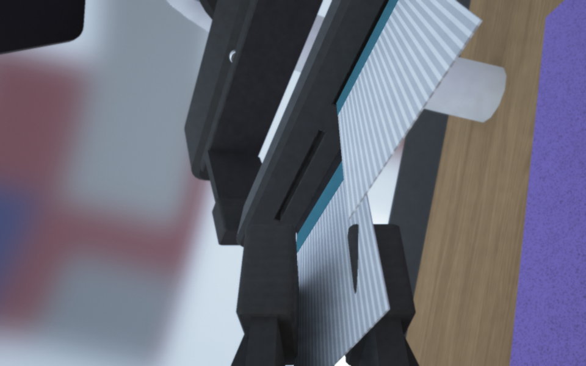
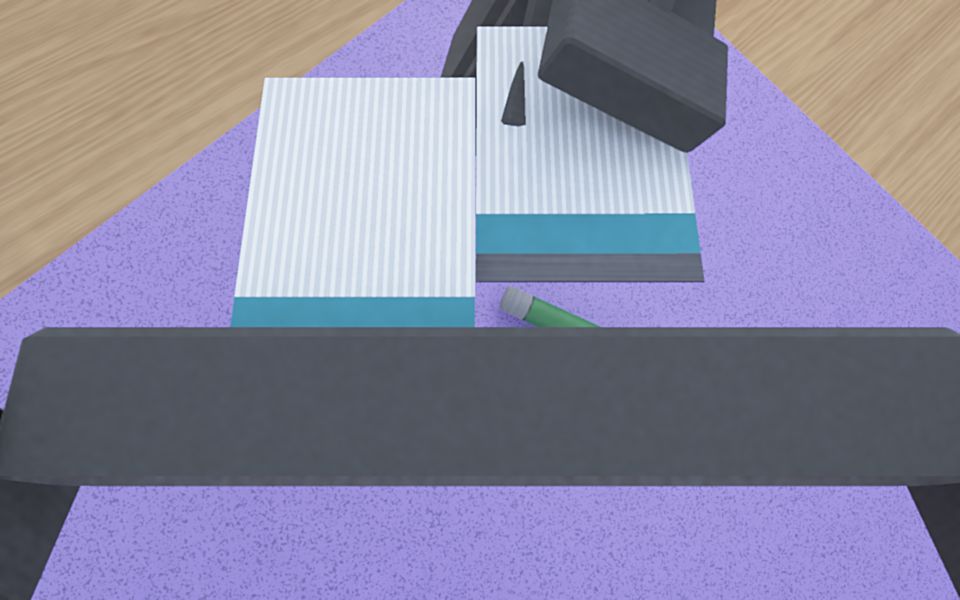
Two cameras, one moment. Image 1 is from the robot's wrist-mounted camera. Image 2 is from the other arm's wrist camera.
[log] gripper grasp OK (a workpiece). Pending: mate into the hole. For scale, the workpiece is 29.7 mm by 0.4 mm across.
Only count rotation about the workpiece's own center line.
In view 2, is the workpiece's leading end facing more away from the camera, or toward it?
Toward
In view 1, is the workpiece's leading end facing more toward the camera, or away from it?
Away
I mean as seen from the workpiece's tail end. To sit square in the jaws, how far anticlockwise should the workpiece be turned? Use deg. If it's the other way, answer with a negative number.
25
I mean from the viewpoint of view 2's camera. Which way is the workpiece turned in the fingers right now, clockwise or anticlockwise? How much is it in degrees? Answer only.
Anticlockwise, 25 degrees
